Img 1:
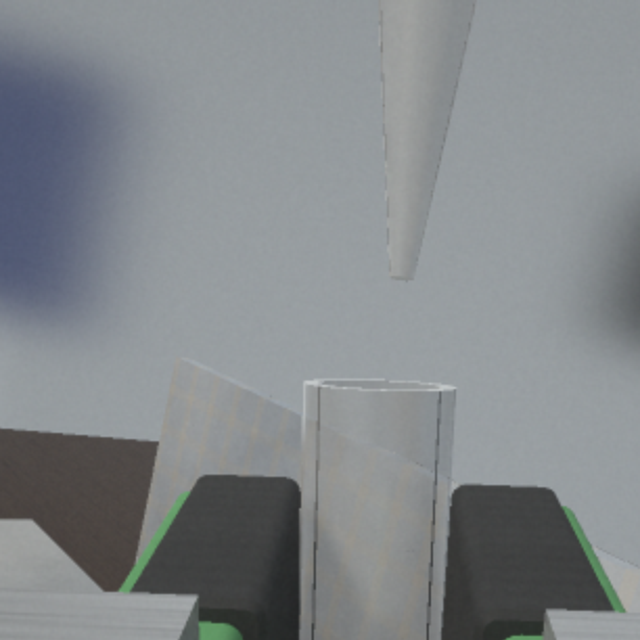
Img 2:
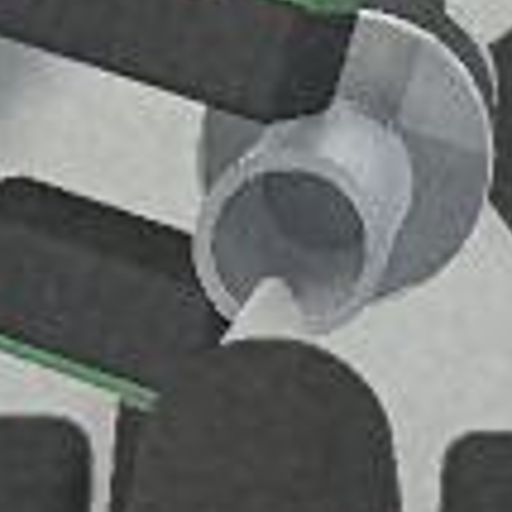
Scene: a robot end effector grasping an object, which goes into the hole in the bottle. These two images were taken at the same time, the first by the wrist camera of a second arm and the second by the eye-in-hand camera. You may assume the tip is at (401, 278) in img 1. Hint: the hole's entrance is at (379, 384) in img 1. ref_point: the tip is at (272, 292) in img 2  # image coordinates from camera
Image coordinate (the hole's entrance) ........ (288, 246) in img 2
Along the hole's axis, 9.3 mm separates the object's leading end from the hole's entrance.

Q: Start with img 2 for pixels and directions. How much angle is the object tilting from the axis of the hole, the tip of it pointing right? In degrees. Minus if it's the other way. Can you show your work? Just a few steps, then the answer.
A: Tip at (272, 292)
30 mm back along its center line: (267, 443)
If it were straight, that would be at (210, 396)
The difference has a component of 56.8 px right
At about 18.94 px/mm, that's 56.8 / 18.94 = 3.0 mm
Its tail end leans asin(3.0 / 30) = 6° that way, so its tip points left
Answer: -6

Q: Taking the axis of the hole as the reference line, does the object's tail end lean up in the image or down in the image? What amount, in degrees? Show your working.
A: Tip at (272, 292)
30 mm back along its center line: (267, 443)
If it were straight, that would be at (210, 396)
The difference has a component of 46.9 px down in the image
At about 18.52 px/mm, that's 46.9 / 18.52 = 2.5 mm
Its tail end leans asin(2.5 / 30) = 5° that way, so its tip points up in the image
Answer: 5° down

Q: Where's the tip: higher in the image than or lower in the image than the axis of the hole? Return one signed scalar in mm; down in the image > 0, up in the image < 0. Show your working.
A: Tip at (272, 292), hole at (288, 246)
Gap along the axis ≈ 9.3 mm
Pushed straight in, it lands at (287, 268)
Its miss has a component of 22.0 px down in the image
Scale that way ≈ 14.09 px/mm
Offset = 22.0 / 14.09 = 1.6 mm
Answer: 1.6

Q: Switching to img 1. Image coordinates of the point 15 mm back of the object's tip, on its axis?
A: (417, 102)

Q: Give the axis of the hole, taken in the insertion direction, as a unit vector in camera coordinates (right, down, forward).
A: [-0.04, 0.98, 0.19]

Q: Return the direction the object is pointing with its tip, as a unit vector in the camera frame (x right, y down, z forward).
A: [-0.09, 0.99, 0.08]

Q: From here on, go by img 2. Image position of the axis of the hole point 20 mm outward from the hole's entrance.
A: (255, 299)

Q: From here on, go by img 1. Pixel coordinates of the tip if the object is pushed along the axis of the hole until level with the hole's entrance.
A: (397, 385)
